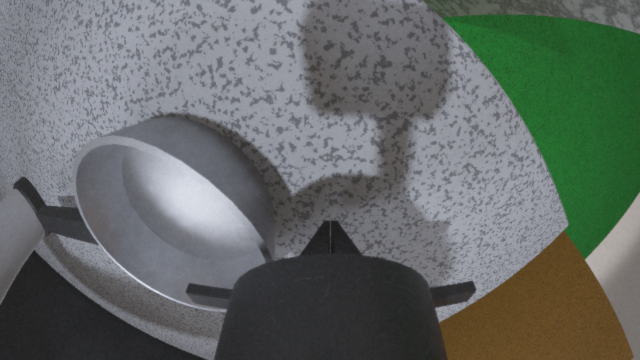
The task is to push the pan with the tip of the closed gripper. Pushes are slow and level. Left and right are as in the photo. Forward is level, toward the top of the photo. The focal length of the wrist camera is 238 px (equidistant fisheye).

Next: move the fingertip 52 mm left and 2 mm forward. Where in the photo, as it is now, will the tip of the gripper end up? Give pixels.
(237, 219)

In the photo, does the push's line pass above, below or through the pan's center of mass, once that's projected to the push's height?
Through it

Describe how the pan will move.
It slides along with almost no turn.

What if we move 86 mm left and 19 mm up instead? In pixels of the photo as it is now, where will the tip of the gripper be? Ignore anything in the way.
(174, 240)
